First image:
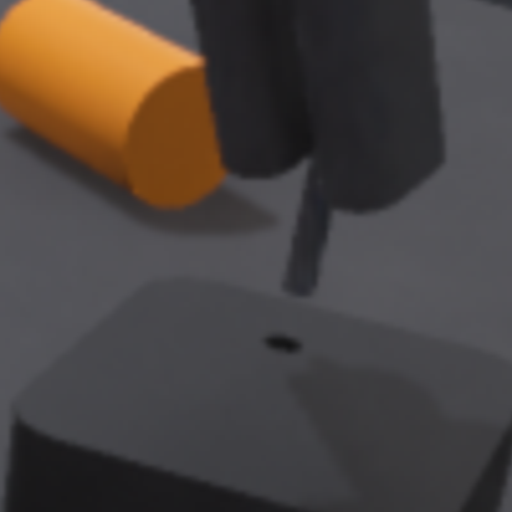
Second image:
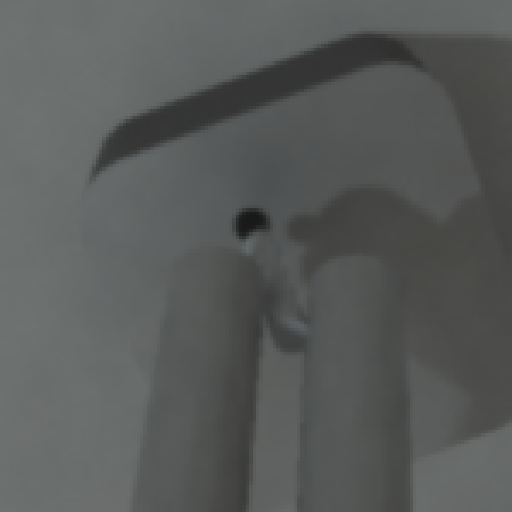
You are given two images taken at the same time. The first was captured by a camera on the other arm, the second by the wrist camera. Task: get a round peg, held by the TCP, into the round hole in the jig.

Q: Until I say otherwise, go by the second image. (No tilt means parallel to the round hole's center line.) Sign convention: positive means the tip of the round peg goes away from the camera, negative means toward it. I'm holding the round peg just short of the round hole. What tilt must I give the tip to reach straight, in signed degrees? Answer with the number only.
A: 3.9

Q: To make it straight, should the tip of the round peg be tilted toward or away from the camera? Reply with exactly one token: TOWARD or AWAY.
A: AWAY

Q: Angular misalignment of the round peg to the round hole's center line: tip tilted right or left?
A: Left
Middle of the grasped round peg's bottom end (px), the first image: [298, 289]
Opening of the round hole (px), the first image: [283, 343]
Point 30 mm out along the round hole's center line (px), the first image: [318, 146]
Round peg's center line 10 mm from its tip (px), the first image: [312, 226]
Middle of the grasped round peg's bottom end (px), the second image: [260, 245]
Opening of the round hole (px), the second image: [252, 225]
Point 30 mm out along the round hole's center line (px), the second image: [258, 293]
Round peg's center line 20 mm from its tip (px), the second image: [279, 300]
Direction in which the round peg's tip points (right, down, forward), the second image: [-0.15, -0.31, 0.94]
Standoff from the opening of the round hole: 9.1 mm
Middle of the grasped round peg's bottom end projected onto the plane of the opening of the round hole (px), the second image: [258, 227]
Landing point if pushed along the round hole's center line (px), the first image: [288, 346]
